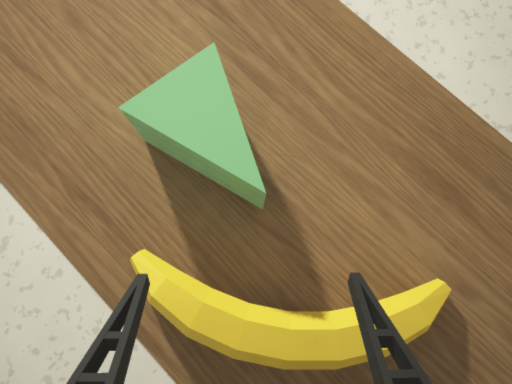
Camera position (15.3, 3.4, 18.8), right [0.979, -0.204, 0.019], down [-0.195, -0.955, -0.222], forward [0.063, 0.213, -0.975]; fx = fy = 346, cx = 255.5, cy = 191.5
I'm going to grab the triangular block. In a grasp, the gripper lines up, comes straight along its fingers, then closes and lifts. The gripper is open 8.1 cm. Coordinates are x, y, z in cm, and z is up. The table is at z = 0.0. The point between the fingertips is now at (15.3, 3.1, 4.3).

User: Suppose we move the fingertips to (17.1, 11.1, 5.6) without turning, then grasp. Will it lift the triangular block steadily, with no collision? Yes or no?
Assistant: No
